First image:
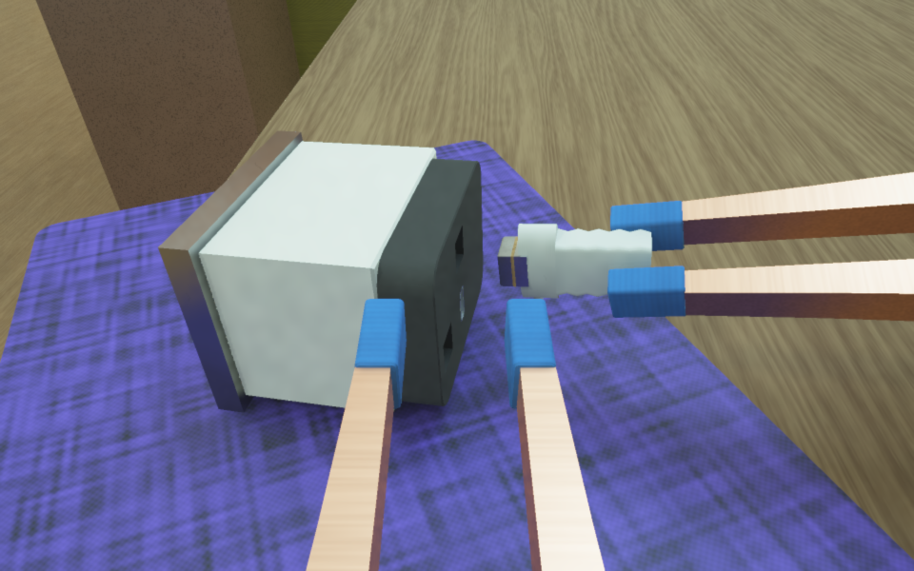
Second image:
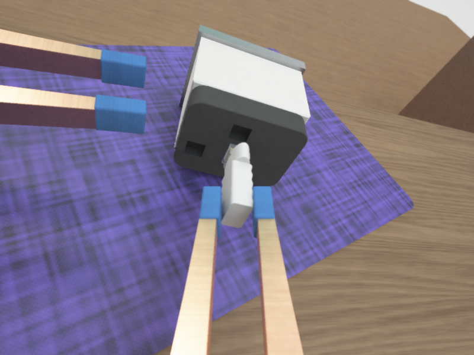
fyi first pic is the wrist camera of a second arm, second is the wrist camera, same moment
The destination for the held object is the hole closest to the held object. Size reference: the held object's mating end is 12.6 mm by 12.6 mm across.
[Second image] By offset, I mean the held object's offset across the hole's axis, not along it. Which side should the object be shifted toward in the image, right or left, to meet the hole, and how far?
Right, 1.9 mm

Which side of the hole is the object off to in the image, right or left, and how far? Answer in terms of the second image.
Left, 1.9 mm

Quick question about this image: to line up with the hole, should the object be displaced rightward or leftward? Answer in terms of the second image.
It should be displaced rightward.

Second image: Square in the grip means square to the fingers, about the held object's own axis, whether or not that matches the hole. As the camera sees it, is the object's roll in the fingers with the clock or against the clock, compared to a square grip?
with the clock

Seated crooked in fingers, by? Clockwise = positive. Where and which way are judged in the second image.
+20°

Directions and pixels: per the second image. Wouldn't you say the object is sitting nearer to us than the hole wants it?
No

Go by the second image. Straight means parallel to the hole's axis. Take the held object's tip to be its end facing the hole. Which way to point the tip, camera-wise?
Toward the camera.
